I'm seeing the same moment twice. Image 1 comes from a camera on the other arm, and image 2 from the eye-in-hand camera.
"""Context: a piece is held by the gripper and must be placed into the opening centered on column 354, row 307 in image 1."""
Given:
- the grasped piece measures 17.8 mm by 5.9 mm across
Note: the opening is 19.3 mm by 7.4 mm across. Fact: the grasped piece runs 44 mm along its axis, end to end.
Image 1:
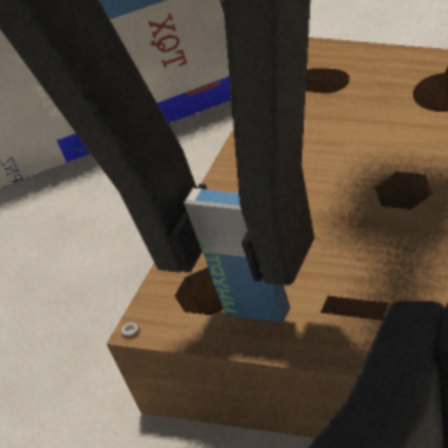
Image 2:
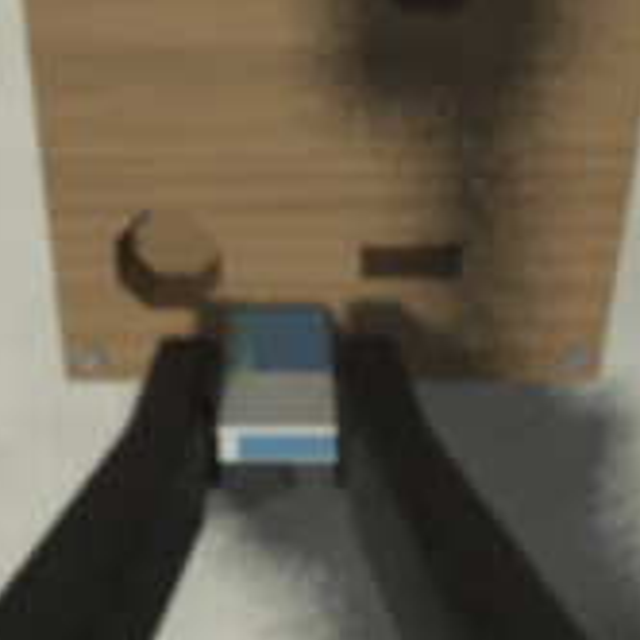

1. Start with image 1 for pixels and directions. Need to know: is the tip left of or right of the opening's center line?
Left
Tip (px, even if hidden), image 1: (258, 312)
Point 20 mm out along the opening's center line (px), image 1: (342, 259)
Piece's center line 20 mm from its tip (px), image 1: (242, 263)
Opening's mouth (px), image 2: (411, 261)
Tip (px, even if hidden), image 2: (277, 321)
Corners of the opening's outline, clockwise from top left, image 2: (360, 242), (464, 242), (460, 279), (359, 279)
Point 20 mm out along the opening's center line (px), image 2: (424, 305)
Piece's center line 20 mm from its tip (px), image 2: (277, 370)
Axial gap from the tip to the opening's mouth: 4.4 mm
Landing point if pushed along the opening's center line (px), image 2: (277, 311)
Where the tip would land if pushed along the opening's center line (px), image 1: (262, 322)
